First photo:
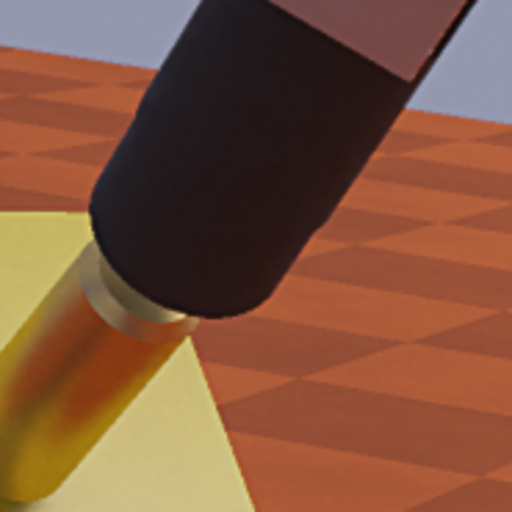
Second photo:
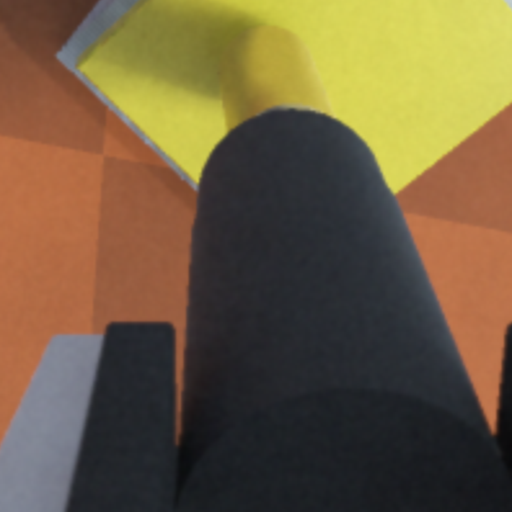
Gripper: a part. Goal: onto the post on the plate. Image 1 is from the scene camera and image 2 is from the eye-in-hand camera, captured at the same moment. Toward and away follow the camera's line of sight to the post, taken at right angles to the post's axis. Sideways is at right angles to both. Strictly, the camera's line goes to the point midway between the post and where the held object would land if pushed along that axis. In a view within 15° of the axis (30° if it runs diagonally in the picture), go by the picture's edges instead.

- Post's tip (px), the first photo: (147, 278)
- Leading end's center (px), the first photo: (186, 234)
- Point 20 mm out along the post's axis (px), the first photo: (221, 188)
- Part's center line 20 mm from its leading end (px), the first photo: (248, 138)
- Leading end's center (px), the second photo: (290, 197)
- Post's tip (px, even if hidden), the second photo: (290, 162)
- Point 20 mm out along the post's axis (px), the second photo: (307, 224)
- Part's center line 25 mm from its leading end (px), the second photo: (302, 272)
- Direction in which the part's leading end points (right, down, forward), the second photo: [-0.01, -0.38, 0.92]
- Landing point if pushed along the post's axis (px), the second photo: (282, 163)
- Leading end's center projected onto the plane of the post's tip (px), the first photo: (144, 285)
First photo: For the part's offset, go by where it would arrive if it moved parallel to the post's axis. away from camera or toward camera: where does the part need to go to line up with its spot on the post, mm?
away from camera, 1 mm
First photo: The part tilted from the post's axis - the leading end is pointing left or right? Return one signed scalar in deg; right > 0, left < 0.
5
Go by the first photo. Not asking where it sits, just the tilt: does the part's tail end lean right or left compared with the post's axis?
Left
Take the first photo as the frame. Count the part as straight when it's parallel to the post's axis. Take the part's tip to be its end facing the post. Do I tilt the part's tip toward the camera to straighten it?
Yes.
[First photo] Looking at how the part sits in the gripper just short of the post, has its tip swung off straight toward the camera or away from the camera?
Its tip has swung 4° away from the camera.
